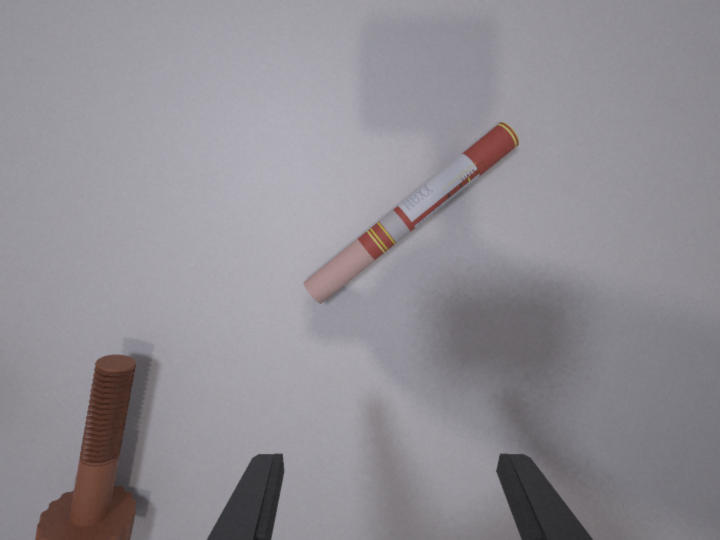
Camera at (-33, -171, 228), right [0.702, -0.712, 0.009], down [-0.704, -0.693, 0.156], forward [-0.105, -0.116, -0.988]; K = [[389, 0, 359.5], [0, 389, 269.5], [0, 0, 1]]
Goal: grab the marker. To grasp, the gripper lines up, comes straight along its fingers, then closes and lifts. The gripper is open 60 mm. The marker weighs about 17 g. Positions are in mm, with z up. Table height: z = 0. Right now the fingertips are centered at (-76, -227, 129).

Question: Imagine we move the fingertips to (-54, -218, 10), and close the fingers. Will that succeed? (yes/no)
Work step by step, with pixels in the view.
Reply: Open fingertips: (336, 293) and (440, 293)
Their height above the table: 10 mm
Way in: a finger hits the marker at (323, 292).
Answer: no
